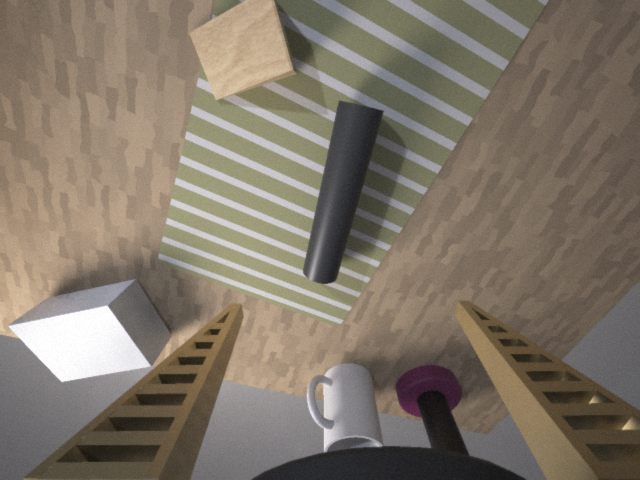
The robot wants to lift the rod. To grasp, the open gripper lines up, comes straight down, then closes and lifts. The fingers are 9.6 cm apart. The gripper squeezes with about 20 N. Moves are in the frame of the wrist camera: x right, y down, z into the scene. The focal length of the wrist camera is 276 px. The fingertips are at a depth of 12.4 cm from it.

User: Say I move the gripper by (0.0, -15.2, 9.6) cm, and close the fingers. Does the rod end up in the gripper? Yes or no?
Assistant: No

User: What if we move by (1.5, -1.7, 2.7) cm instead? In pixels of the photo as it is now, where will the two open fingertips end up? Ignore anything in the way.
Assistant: (282, 266) and (458, 263)

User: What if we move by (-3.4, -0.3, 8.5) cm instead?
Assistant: (228, 277) and (355, 275)

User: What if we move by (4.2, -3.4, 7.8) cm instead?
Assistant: (329, 237) and (460, 235)

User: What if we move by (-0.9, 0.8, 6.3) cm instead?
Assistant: (255, 298) and (397, 296)
